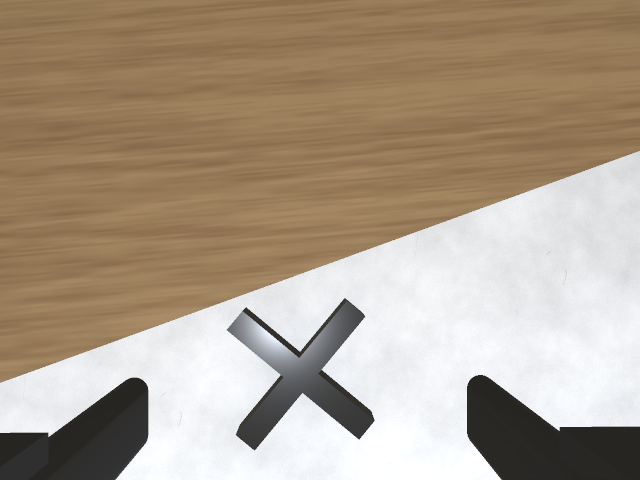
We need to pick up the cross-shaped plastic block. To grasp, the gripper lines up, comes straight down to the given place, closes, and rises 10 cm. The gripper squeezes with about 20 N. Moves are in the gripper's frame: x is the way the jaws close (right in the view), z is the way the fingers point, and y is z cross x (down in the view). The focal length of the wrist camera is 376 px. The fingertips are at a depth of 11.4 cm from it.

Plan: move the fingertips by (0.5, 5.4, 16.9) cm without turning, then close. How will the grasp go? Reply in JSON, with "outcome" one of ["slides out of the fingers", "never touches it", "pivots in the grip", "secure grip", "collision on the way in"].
{"outcome": "secure grip"}

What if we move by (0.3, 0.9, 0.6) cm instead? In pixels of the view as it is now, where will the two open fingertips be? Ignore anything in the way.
(168, 432) and (468, 429)

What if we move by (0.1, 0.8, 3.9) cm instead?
(193, 388) and (429, 386)

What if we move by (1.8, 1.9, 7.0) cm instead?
(248, 385) and (443, 383)
